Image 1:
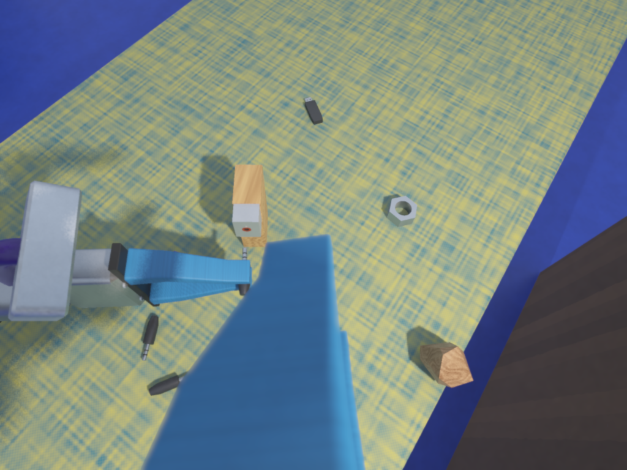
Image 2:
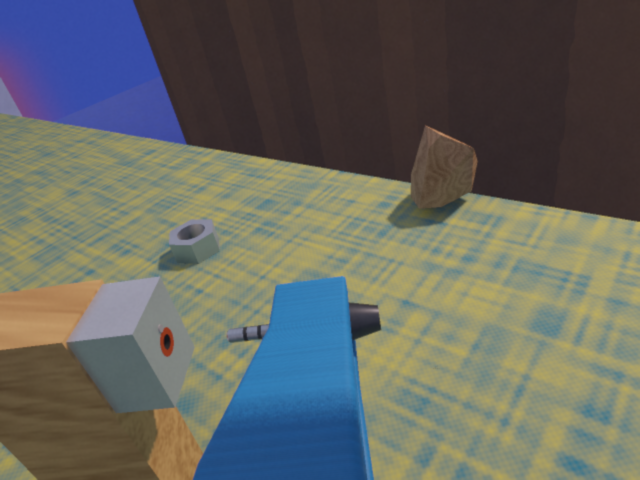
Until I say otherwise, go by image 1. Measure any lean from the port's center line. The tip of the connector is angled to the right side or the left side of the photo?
It is angled to the left side.
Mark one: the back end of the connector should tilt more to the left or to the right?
left
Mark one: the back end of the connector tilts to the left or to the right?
right
